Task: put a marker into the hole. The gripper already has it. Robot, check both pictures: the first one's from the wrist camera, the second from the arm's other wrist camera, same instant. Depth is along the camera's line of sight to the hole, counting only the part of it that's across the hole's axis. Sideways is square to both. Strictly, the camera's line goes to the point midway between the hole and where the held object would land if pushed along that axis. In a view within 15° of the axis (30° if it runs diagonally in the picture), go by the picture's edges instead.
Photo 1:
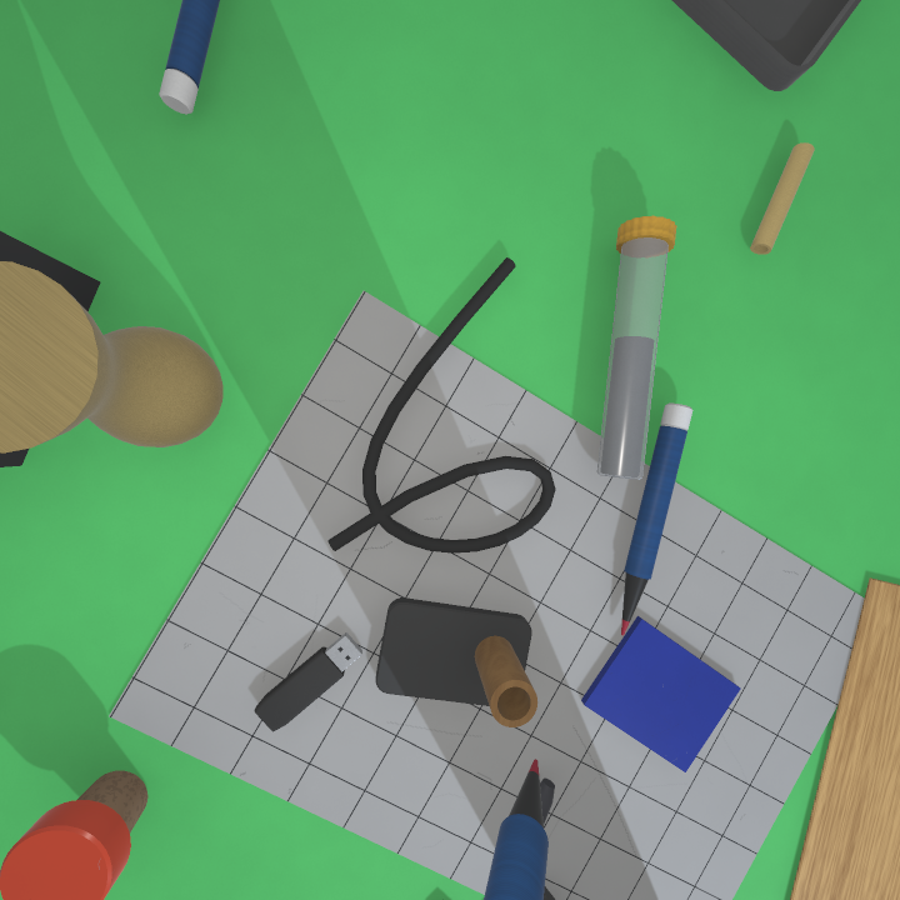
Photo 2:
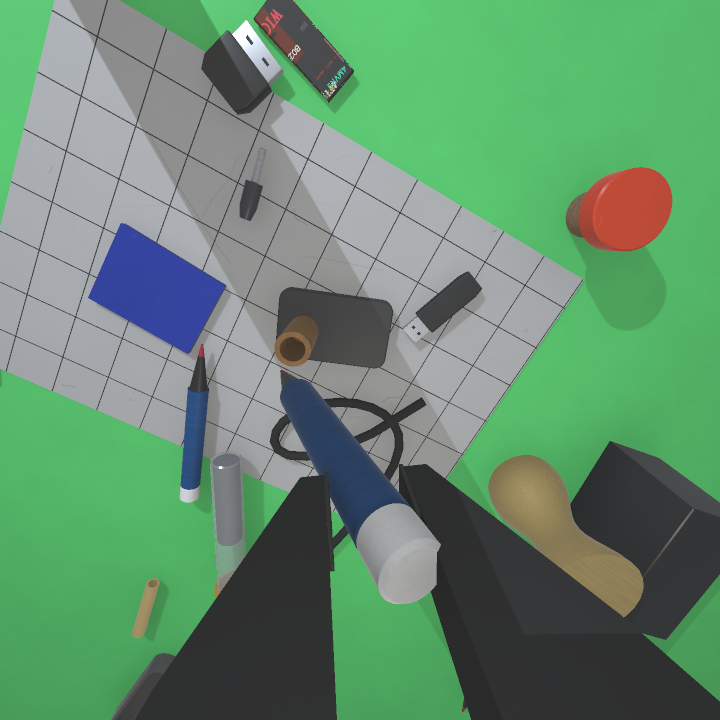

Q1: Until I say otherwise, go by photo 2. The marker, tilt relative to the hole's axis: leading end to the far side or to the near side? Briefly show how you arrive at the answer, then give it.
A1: Leading end at [281, 371]
50 mm back along its center line: [312, 417]
If it were straight, that would be at [250, 426]
The difference has a component of 30.7 px to the near side
At about 2.94 px/mm, that's 30.7 / 2.94 = 10.4 mm
Its rear end leans asin(10.4 / 50) = 12° that way, so its leading end points to the far side
Answer: Far side
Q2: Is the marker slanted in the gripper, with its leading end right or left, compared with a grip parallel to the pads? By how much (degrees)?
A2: Left, 15 deg
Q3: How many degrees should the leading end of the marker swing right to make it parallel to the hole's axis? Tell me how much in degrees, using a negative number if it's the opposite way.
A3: 18
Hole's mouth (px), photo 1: [514, 703]
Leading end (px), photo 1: [535, 761]
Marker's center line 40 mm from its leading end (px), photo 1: [518, 872]
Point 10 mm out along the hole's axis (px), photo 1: [520, 719]
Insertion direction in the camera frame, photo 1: [-0.11, -0.03, 0.99]
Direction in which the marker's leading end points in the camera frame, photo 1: [0.27, -0.03, 0.96]
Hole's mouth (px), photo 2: [292, 349]
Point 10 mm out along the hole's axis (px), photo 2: [289, 355]
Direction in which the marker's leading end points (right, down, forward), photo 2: [-0.38, -0.26, 0.89]
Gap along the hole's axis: 32.8 mm
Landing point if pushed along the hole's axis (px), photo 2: [294, 349]
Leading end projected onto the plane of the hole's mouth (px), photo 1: [512, 703]
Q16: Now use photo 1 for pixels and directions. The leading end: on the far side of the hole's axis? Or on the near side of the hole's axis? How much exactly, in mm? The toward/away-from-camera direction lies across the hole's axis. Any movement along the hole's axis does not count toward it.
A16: Near side, 0.5 mm
